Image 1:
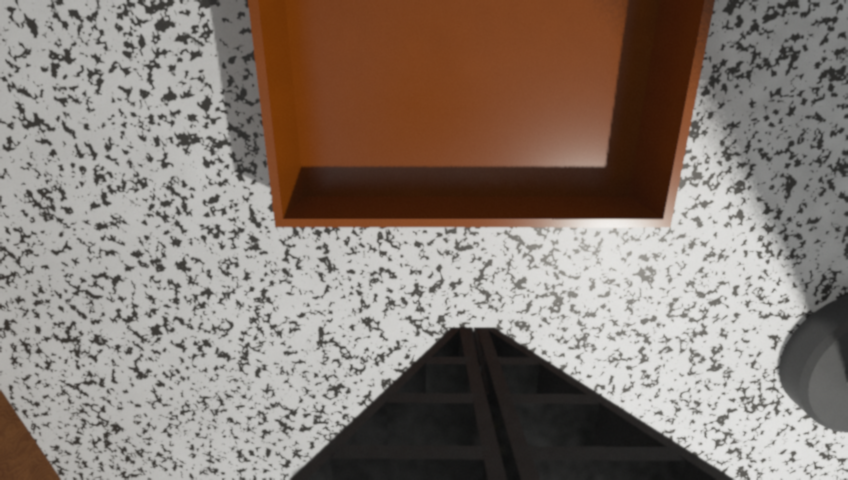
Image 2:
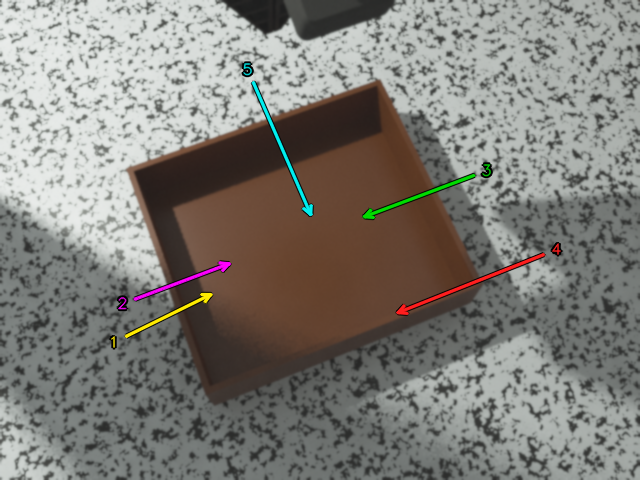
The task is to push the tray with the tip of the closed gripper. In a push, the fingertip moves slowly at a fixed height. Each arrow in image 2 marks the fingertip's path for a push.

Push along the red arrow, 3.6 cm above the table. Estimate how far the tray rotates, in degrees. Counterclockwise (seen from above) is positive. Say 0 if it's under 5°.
-18
